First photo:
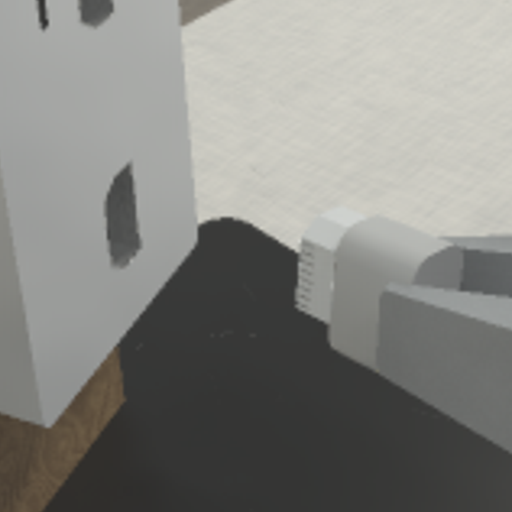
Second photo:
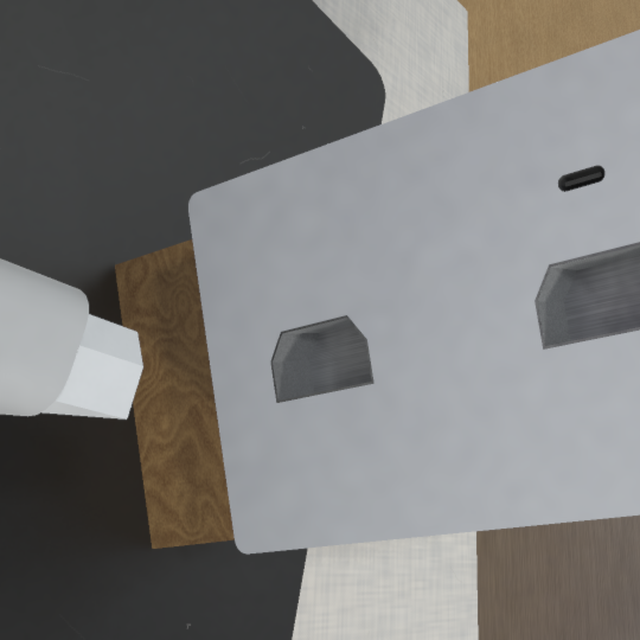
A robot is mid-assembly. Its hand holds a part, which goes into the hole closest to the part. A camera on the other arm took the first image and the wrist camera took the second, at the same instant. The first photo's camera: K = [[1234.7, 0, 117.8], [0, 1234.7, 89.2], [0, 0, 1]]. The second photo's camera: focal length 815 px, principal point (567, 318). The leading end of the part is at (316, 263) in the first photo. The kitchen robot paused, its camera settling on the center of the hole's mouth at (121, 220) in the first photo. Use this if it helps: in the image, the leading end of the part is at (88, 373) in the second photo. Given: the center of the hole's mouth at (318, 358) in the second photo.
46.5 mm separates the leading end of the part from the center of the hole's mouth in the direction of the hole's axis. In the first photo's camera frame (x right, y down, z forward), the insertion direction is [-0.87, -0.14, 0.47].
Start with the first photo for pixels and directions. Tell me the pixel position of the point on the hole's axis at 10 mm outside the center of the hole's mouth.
(161, 229)

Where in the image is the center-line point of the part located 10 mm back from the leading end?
(355, 280)

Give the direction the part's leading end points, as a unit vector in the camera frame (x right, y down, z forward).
[-0.66, -0.25, 0.71]

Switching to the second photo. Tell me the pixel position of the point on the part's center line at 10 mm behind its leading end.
(18, 352)

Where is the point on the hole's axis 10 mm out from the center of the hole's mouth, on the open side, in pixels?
(280, 360)

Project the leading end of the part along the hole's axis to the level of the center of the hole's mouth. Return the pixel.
(318, 358)

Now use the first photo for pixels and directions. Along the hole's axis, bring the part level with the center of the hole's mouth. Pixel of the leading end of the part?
(122, 220)

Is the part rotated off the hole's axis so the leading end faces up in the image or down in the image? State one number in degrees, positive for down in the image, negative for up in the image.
-10

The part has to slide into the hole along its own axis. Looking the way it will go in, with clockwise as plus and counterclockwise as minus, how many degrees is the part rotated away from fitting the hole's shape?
+11°

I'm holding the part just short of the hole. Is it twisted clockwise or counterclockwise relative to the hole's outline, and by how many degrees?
Clockwise, 11 degrees.

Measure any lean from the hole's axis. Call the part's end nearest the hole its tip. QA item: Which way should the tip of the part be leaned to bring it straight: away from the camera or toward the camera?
The tip should be leaned 17° toward the camera.
